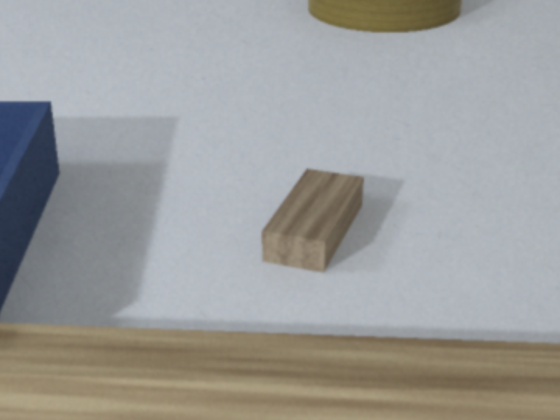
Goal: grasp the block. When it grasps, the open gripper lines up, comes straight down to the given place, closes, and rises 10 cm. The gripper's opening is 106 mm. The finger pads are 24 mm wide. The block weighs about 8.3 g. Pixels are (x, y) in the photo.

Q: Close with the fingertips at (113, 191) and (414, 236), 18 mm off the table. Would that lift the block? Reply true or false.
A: false
